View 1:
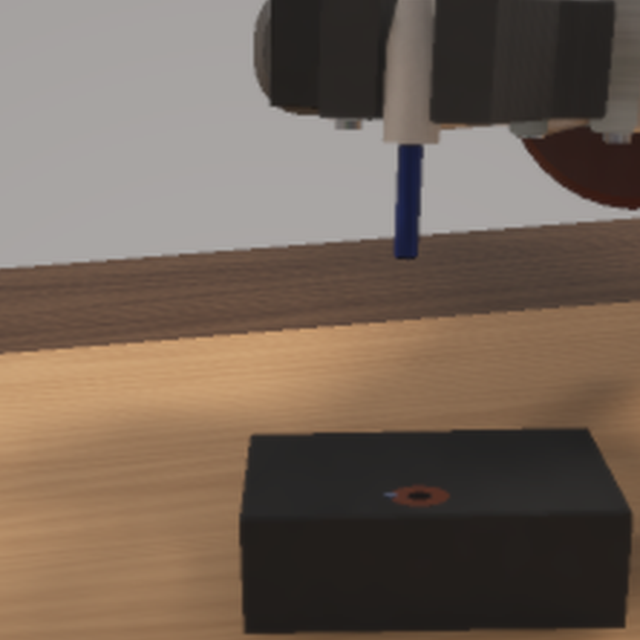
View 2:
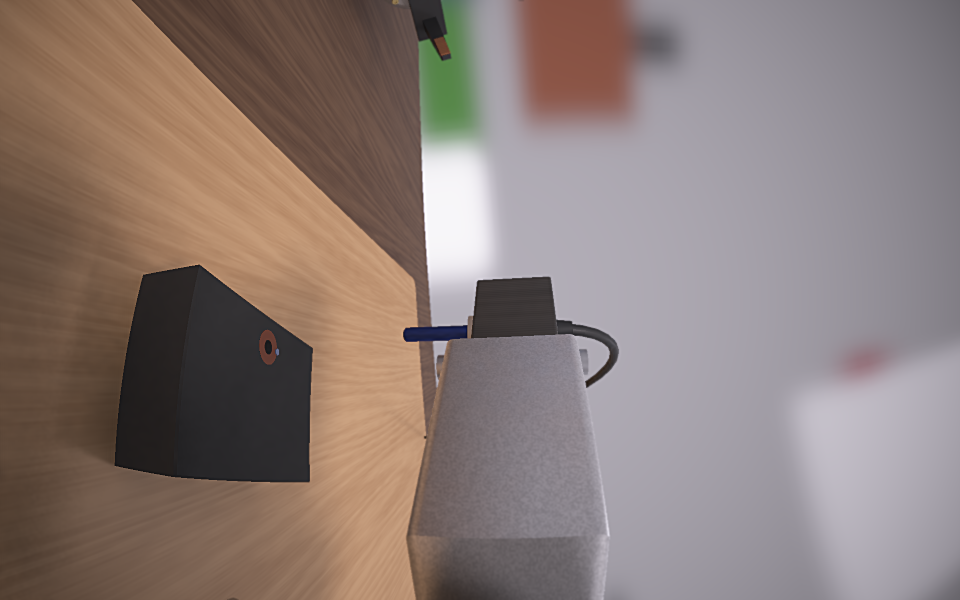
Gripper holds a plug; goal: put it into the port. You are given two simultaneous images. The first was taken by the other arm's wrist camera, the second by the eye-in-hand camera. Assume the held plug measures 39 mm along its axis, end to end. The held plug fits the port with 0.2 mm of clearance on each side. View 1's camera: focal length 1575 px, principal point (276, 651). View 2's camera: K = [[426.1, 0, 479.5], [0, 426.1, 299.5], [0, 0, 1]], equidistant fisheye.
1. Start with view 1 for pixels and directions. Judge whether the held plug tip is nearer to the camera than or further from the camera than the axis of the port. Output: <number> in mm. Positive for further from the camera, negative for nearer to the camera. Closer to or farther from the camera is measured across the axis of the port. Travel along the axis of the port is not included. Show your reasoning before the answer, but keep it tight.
View 1: tip at (405, 259), port at (419, 496)
View 2: tip at (404, 334), port at (268, 347)
Let g be the gap along the axis, d the offset away from view 1's camera, and s the offset to the right in view 1
s ≈ -2.6 mm
In view 1 it looks 38.1 mm out along the axis: 0.94 g + 0.33 d = 38.1
In view 2 it looks -0.9 mm across the axis (down is positive): 0.93 d - 0.37 s = -0.9
Solving: g = 41.2 mm, d = -2.0 mm
=> -2.0
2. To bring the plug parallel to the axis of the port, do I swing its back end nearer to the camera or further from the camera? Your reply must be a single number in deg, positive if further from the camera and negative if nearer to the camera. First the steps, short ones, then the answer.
If it were straight, the plug would be seen about 79° from end-on
It's seen about 83° from end-on
Its back end leans 83 - 79 = 4° further from the camera, so its tip points nearer to the camera
=> -4
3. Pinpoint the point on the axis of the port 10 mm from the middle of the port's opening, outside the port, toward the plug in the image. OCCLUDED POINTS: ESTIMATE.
(420, 440)
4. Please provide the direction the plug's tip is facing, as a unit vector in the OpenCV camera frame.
[-0.02, 0.93, 0.37]
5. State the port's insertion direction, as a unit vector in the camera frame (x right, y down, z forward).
[0.03, 0.91, 0.42]
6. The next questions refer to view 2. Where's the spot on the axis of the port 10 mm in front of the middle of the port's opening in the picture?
(297, 345)
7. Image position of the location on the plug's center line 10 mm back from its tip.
(440, 333)
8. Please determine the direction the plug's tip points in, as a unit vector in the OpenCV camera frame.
[-0.99, 0.05, 0.11]
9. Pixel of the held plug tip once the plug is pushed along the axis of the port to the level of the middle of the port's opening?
(273, 343)
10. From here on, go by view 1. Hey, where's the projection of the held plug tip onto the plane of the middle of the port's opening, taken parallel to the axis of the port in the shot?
(404, 500)
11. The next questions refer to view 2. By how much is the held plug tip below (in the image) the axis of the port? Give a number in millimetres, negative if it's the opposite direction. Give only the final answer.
-0.9
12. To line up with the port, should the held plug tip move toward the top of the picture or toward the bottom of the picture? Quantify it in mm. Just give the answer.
0.9 mm down
